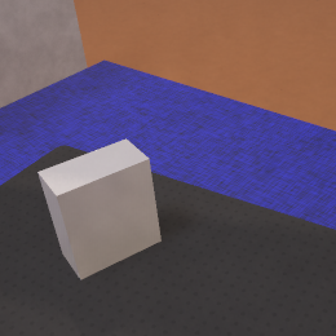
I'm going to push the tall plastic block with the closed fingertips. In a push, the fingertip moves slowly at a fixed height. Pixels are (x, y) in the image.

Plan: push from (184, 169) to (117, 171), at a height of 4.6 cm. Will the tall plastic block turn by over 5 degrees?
Yes.
